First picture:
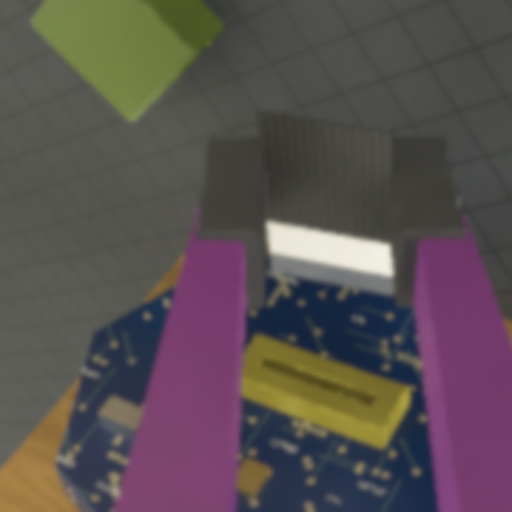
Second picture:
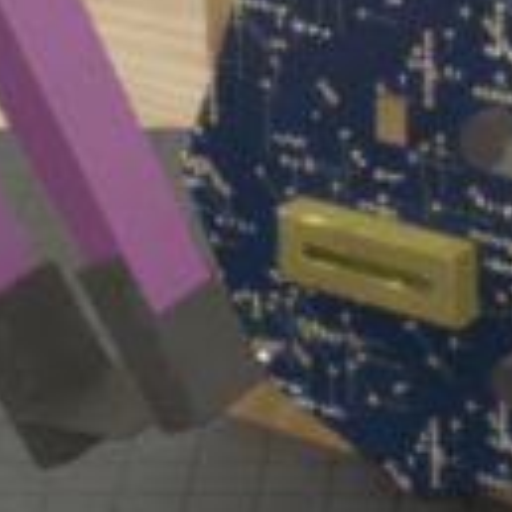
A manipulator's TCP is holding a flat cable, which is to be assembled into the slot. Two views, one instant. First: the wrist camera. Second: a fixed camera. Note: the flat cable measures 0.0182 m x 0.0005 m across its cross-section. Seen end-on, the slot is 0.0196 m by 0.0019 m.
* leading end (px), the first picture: [332, 281]
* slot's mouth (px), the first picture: [317, 379]
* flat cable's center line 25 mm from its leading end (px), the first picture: [325, 150]
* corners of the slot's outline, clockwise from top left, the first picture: [266, 355], [376, 395], [371, 404], [260, 364]
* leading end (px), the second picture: [229, 338]
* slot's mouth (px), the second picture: [364, 268]
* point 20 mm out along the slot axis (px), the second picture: [264, 324]
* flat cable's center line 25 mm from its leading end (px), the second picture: [91, 414]
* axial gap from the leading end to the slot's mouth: 23.2 mm
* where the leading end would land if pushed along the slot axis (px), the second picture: [346, 273]
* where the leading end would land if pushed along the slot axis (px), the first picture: [337, 379]

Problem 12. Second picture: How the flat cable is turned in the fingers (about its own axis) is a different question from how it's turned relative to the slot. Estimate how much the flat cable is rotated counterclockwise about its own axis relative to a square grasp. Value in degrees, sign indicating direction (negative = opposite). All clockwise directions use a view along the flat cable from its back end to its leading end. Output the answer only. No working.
-19

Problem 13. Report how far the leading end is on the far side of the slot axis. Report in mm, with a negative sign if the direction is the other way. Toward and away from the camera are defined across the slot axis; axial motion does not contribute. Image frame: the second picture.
3.1

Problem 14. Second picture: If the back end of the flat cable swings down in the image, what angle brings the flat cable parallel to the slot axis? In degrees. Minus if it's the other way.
0

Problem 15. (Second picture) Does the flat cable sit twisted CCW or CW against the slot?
It sits twisted 9° CCW.
